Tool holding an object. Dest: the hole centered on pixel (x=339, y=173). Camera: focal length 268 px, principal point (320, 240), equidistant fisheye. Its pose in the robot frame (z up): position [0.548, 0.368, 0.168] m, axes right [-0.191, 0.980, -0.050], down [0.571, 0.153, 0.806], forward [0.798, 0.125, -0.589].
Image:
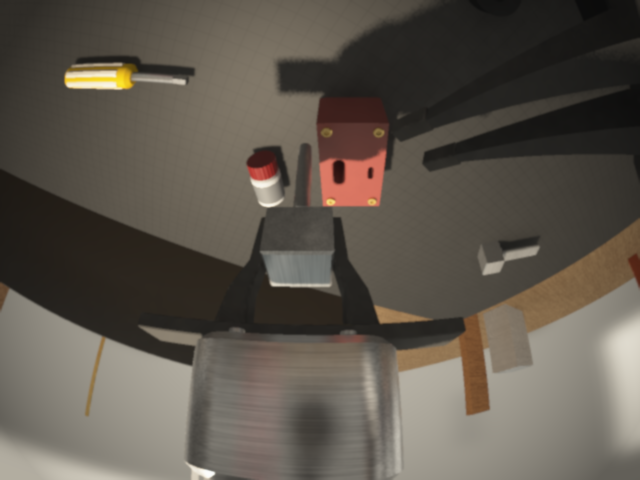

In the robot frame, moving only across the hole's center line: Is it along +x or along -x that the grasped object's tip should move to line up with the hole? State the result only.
+x
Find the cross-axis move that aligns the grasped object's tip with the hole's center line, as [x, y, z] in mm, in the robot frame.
[8.4, 22.6, 0.0]
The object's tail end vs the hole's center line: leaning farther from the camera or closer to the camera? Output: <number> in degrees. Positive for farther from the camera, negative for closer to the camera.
-1
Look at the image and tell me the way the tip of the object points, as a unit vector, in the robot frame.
[0.02, -0.05, -1.00]
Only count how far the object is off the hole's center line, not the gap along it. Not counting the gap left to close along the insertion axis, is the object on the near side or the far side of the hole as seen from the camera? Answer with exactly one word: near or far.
near
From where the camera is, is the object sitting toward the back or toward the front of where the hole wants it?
front
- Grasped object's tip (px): (305, 156)
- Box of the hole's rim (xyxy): [332, 160, 345, 184]
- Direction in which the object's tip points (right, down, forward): [0.00, -0.80, 0.60]
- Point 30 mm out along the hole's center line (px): (339, 207)
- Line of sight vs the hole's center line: 39°
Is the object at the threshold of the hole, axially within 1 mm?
Yes
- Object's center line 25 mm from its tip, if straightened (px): (301, 183)
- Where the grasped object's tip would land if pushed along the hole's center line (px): (305, 156)
